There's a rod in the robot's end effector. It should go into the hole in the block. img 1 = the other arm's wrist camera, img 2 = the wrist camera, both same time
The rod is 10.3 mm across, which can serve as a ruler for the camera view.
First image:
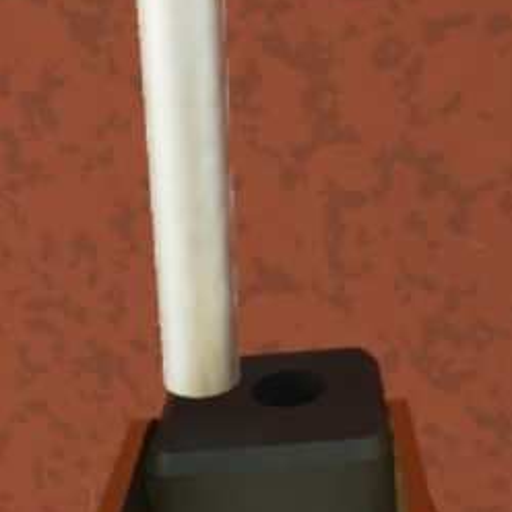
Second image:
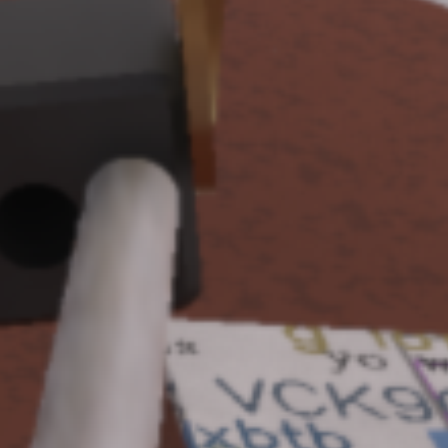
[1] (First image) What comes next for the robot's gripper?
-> Swing the rod's rear end 4° left, pivoting on its tip. Shift the rod 11.8 mm right and 2.7 mm farther from the camera. Then push it straight in.
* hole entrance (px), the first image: (289,387)
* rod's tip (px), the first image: (202,378)
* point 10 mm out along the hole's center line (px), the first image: (282,323)
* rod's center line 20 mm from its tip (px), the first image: (194,239)
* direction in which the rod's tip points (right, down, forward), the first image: [0.00, 0.95, 0.31]
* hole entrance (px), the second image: (36,226)
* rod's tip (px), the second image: (132,200)
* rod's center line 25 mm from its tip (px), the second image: (116,303)
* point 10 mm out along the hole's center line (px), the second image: (32,263)
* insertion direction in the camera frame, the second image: [0.02, -0.37, 0.93]
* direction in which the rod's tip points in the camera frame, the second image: [0.09, -0.38, 0.92]
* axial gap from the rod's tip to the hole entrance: 4.7 mm
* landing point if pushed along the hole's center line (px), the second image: (131,185)
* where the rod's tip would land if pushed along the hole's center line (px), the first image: (206,408)

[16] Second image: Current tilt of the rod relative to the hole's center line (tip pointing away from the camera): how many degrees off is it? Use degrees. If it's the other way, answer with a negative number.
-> -1

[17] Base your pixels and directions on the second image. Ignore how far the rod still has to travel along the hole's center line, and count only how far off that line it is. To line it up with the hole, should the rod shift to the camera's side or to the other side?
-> the other side

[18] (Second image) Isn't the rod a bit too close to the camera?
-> Yes

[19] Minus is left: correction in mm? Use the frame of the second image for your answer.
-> -10.7 mm
